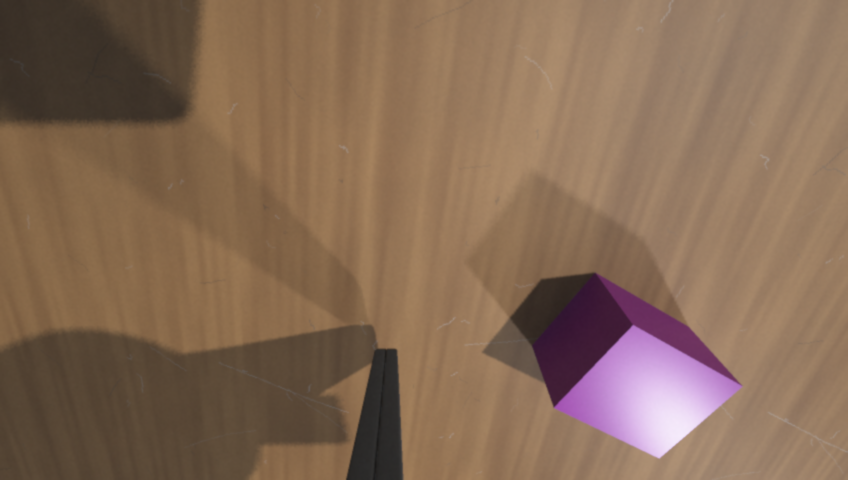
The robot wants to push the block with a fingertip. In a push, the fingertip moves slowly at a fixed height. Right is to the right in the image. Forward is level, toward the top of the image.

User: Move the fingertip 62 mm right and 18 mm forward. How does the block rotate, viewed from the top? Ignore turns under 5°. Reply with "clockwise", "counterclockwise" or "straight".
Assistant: clockwise

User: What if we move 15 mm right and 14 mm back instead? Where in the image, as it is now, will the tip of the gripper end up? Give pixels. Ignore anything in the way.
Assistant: (440, 397)

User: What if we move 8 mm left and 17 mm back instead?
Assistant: (363, 405)

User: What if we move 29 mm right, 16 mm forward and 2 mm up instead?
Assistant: (491, 319)

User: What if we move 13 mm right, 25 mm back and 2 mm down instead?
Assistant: (432, 418)
